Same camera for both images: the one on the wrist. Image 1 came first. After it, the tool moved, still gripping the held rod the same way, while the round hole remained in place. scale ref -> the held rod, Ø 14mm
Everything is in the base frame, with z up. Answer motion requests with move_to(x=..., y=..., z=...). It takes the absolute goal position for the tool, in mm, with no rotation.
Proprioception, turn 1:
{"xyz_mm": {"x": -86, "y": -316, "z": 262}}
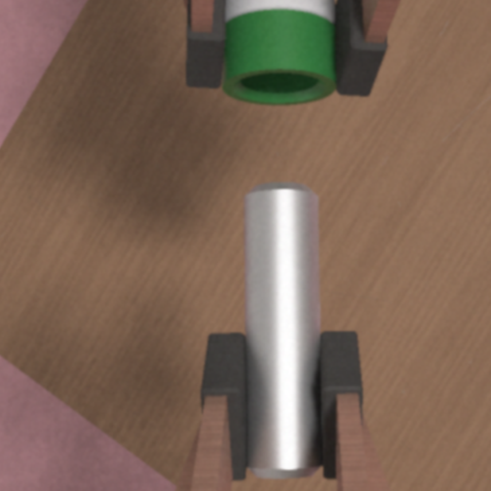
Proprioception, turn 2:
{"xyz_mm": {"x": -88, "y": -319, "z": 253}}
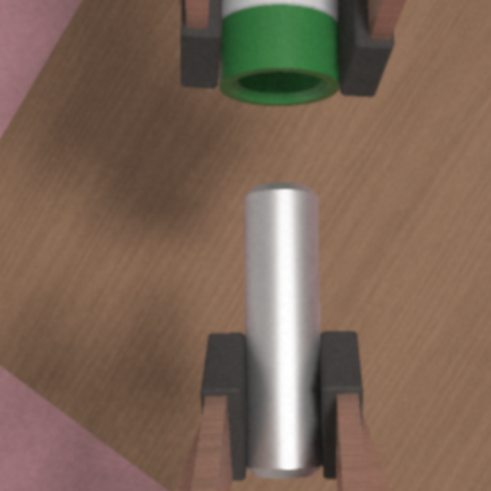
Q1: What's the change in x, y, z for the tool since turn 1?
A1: {"x": -2, "y": -3, "z": -9}
